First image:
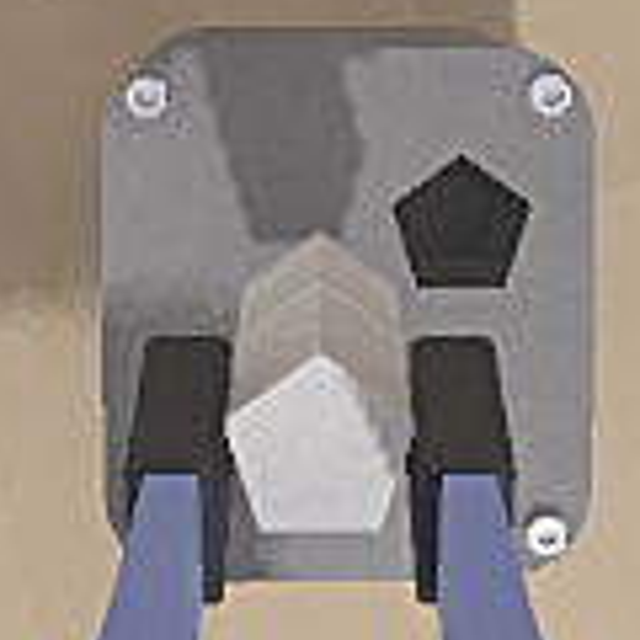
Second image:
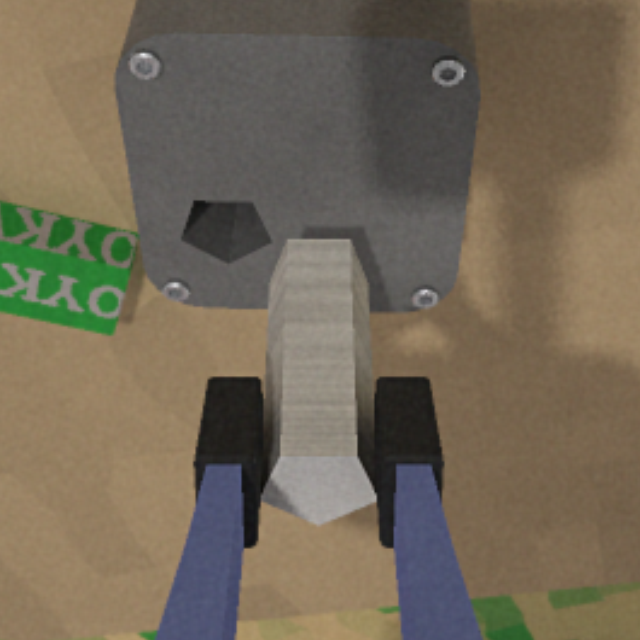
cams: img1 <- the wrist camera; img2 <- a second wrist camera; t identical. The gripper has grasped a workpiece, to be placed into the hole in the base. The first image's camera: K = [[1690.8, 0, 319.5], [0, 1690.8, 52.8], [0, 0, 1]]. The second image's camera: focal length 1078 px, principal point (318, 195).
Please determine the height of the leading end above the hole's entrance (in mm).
14.6
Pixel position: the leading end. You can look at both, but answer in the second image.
(318, 270)
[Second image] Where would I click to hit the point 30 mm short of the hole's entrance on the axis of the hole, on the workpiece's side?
(206, 367)
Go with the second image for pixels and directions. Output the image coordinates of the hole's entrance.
(225, 230)
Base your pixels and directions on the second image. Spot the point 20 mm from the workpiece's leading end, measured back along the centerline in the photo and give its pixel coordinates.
(318, 364)
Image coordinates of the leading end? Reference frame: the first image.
(319, 308)
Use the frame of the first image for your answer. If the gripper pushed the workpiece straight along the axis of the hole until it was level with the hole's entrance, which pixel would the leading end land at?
(315, 280)
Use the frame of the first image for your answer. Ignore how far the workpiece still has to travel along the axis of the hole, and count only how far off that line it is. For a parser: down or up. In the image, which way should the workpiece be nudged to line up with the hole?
up
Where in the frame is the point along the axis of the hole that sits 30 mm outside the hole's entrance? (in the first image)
(498, 279)
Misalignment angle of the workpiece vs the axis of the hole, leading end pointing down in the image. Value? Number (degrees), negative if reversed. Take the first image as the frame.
-4
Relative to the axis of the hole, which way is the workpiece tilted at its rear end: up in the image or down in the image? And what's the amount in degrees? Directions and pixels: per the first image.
4° down
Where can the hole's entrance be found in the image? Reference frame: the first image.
(461, 227)
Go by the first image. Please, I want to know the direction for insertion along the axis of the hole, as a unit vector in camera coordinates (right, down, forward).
[-0.04, -0.07, 1.00]
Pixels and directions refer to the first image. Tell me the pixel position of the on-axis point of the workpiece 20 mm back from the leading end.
(319, 368)
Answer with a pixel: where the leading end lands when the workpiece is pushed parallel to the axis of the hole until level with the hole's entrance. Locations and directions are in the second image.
(322, 207)
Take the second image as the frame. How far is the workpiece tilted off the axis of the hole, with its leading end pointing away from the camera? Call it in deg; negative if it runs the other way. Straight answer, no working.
4
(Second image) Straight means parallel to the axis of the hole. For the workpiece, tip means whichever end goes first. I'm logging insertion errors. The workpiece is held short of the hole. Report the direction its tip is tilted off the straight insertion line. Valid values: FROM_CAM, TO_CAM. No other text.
FROM_CAM
